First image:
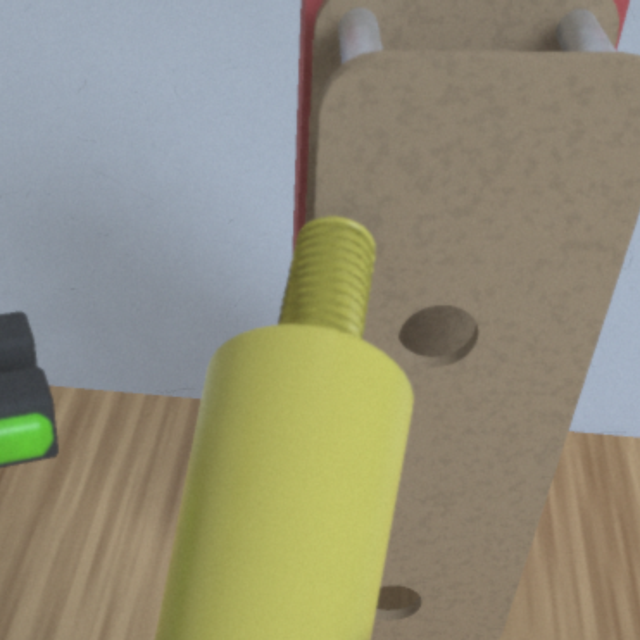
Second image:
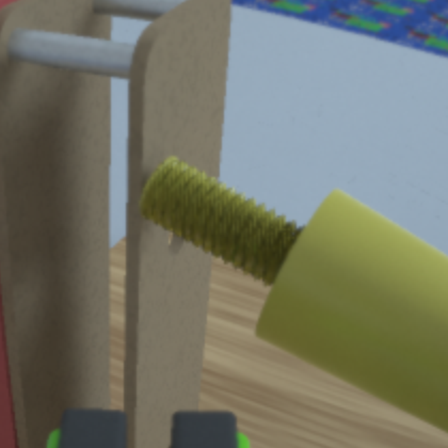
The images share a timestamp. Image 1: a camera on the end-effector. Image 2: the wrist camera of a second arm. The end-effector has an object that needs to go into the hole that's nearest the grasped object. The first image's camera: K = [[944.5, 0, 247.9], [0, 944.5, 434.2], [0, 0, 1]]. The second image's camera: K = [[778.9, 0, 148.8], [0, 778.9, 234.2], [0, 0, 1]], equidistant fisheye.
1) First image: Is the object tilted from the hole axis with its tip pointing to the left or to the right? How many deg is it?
right, 11.6 deg
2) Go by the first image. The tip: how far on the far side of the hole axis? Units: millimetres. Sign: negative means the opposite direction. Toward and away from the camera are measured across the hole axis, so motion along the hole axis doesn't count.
-17.9
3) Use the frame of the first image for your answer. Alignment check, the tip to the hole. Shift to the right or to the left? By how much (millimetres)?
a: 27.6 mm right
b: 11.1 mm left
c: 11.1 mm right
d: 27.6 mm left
c
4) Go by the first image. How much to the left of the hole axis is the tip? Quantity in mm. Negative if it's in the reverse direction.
11.1
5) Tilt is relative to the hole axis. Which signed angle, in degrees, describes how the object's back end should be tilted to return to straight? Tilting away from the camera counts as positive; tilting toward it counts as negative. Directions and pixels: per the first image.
-9.9°
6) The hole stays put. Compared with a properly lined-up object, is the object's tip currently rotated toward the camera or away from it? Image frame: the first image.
The tip is rotated 9.9° toward the camera.
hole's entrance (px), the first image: (438, 337)
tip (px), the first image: (336, 244)
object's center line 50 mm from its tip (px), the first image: (264, 626)
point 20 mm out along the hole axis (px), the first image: (458, 442)
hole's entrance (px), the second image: (180, 226)
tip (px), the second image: (157, 186)
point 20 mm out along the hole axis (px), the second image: (296, 254)
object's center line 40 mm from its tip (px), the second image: (411, 326)
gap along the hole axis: 1.3 mm
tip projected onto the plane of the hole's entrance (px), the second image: (149, 184)
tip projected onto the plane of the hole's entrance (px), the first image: (335, 238)
